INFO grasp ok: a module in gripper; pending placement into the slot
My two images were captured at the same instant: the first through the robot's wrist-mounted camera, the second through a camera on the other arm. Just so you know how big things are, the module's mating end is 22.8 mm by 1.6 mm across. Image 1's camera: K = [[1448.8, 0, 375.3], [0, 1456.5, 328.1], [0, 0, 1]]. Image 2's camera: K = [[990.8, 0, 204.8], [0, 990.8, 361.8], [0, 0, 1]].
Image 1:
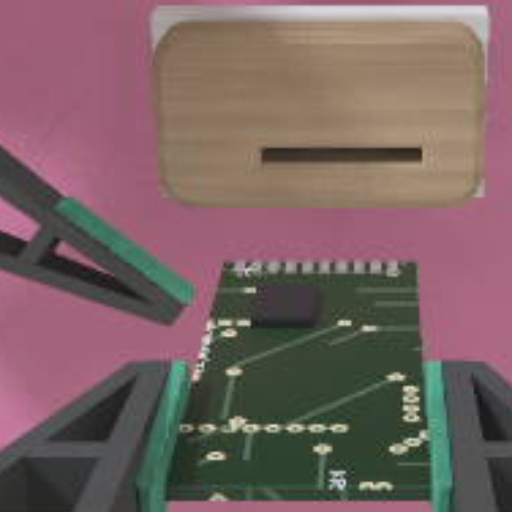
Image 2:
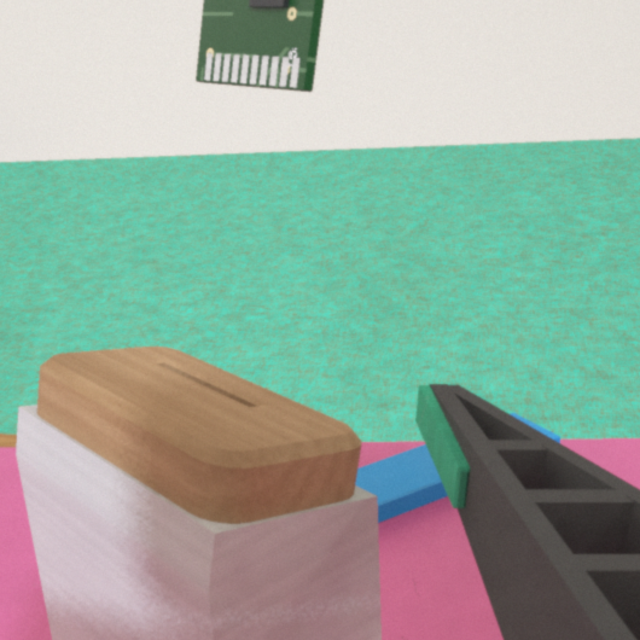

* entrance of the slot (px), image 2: x=205, y=381
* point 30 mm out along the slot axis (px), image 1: x=335, y=225
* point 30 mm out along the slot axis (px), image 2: x=227, y=173

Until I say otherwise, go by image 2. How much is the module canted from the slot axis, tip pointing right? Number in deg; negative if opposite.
0
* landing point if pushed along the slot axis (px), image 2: x=217, y=383
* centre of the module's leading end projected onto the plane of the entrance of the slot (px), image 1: x=330, y=163
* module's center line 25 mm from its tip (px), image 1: x=311, y=354

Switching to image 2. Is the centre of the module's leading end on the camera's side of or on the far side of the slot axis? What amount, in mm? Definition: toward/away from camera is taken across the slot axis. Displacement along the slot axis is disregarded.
0.6 mm to the camera's side

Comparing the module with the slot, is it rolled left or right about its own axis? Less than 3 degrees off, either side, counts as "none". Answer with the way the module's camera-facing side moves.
none

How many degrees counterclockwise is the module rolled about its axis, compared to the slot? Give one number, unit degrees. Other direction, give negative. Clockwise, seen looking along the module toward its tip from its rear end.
0
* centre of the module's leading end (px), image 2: x=250, y=86

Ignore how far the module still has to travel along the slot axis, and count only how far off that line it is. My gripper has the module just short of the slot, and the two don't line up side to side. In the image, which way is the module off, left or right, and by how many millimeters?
Right, 1.8 mm
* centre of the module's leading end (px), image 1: x=320, y=267
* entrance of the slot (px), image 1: x=341, y=156
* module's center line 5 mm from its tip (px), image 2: x=254, y=48
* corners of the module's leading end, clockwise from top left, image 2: x=195, y=81, x=303, y=91, x=312, y=92, x=204, y=83
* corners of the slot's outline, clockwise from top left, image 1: x=260, y=149, x=421, y=149, x=421, y=164, x=260, y=164

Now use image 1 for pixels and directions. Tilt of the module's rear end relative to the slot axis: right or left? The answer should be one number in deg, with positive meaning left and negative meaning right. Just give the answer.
0
